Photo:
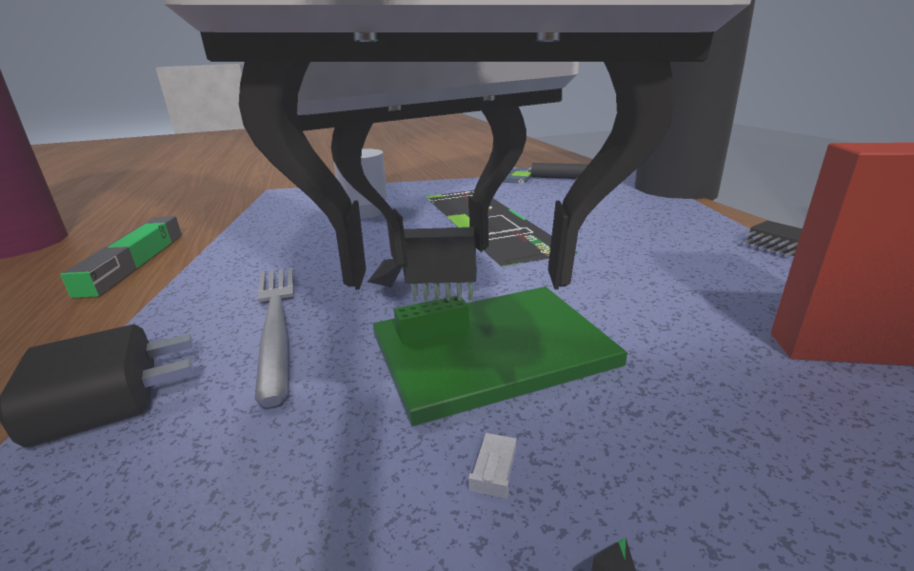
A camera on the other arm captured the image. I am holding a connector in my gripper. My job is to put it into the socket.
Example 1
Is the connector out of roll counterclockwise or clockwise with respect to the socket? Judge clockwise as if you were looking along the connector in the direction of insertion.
clockwise

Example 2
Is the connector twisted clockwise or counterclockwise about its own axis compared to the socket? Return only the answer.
clockwise

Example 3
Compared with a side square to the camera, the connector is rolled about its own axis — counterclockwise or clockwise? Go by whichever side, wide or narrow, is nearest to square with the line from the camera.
clockwise

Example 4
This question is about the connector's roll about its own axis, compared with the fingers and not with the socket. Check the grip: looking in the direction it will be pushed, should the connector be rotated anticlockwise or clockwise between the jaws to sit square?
It should be rotated anticlockwise between the jaws.

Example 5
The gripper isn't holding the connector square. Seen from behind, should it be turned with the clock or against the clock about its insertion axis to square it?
It should be turned against the clock.

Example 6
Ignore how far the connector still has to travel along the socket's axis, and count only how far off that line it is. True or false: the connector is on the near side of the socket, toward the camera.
False

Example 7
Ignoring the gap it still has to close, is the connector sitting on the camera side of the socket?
No

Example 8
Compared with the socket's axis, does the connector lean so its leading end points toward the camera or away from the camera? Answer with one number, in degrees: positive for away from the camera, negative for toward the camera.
0.6

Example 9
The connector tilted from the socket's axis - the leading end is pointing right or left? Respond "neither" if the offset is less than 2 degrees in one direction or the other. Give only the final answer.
neither

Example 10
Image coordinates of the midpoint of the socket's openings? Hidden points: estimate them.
[431, 306]

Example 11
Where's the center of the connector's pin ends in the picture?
[443, 297]

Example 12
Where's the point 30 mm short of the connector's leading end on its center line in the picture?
[438, 236]

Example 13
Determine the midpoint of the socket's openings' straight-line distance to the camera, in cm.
21.2 cm

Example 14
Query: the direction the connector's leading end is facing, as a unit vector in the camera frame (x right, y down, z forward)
[0.06, 0.89, 0.46]

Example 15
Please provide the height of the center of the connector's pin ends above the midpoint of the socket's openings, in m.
0.0010 m

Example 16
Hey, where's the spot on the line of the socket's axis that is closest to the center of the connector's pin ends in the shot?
[431, 304]

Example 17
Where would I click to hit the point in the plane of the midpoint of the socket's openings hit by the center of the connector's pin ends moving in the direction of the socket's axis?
[443, 299]

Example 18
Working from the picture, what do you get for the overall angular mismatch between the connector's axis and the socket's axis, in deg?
1.5 degrees
